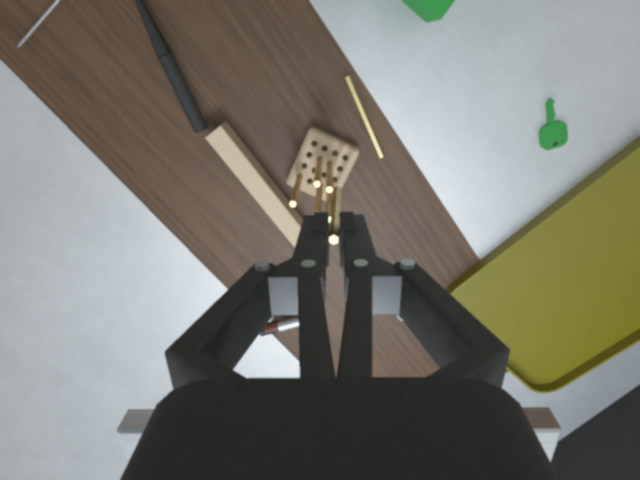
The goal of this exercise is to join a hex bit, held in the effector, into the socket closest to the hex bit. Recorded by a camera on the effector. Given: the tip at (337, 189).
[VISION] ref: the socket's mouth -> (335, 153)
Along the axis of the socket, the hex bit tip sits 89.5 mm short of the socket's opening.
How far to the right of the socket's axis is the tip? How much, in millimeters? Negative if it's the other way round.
0.5
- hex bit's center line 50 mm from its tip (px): (334, 224)
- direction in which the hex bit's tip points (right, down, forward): [0.05, -0.42, 0.91]
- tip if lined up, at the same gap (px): (336, 192)
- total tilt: 2.1 deg
